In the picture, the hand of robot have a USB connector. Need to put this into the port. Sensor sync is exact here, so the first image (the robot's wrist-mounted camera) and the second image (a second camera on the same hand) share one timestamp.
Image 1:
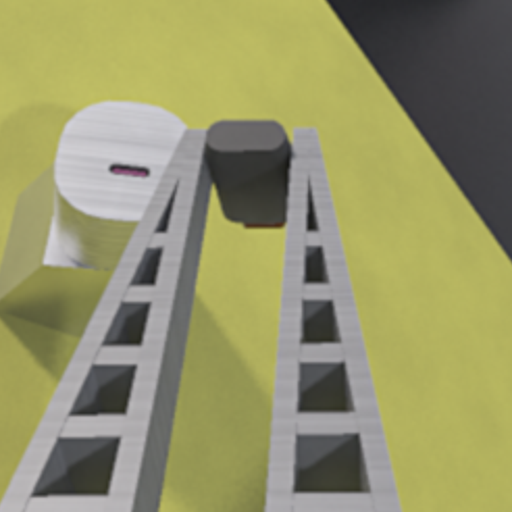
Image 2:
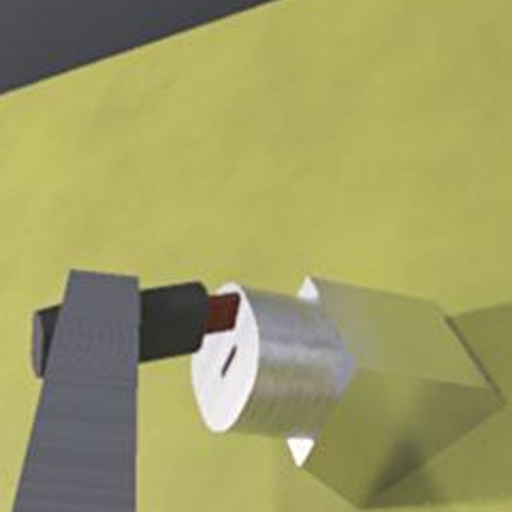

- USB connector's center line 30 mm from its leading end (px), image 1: x=248, y=150
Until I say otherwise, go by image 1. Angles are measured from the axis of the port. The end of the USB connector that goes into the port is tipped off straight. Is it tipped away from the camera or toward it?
away
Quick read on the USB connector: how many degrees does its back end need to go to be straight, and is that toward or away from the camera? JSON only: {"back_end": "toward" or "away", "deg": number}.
{"back_end": "away", "deg": 12}
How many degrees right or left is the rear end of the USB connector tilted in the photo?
13° left.
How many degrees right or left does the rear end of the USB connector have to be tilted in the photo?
13° right.
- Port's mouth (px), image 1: x=129, y=170
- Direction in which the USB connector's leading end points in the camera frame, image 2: [0.90, -0.12, 0.42]
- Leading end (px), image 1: x=264, y=223
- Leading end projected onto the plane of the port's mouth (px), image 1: x=251, y=266
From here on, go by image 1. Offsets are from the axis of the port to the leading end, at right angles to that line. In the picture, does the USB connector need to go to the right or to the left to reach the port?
It needs to go to the left.
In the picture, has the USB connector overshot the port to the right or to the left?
It has overshot to the right.
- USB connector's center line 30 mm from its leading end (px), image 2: x=69, y=339
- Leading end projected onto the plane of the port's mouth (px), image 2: x=312, y=324
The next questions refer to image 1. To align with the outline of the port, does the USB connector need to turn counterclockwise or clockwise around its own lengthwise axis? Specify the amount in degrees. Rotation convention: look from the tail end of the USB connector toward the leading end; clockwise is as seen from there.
0°
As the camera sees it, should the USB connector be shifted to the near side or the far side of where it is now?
the far side
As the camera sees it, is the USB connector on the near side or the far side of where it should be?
the near side
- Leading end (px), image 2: x=236, y=310
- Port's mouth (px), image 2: x=228, y=361
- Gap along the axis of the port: 15.4 mm
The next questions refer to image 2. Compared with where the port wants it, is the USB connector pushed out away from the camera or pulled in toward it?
Pulled in
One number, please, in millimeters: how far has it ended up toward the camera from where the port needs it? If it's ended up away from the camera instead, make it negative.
+31.7 mm
